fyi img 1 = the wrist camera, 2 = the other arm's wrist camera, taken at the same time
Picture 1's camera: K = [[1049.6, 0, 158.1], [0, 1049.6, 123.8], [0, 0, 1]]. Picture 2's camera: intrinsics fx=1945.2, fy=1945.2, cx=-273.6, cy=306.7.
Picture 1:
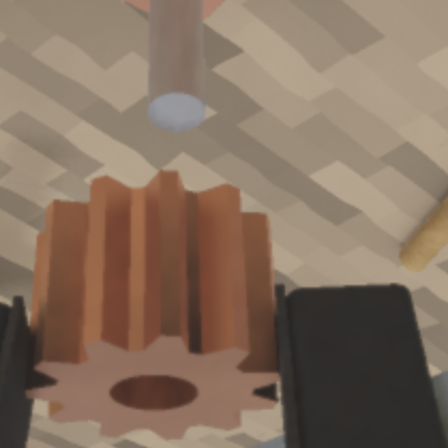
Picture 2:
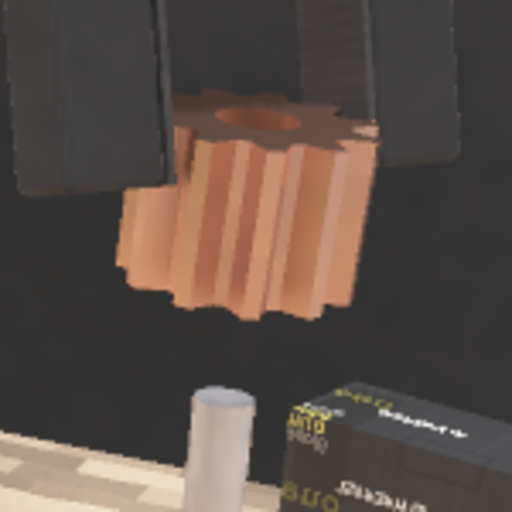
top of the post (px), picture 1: x=176, y=112
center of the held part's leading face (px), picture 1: x=154, y=236
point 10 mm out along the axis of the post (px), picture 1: x=177, y=175
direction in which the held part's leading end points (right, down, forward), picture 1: [0.00, -0.80, 0.61]
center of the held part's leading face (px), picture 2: x=233, y=278
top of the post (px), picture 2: x=224, y=397
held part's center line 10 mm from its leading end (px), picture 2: x=245, y=196
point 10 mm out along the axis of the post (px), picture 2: x=232, y=319
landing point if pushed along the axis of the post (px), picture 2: x=219, y=408
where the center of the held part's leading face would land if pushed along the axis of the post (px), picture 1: x=155, y=130
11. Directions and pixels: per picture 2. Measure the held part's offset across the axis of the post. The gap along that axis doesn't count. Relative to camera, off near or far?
Near
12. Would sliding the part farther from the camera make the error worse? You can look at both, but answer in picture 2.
No
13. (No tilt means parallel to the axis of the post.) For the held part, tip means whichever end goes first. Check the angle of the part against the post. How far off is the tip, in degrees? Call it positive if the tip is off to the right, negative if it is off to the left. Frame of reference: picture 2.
-2°
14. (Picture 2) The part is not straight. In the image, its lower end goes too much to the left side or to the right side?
left
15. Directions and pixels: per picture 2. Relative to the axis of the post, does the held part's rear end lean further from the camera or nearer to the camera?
nearer
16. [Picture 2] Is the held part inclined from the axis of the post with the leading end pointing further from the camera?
yes
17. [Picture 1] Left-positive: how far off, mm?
2.7 mm
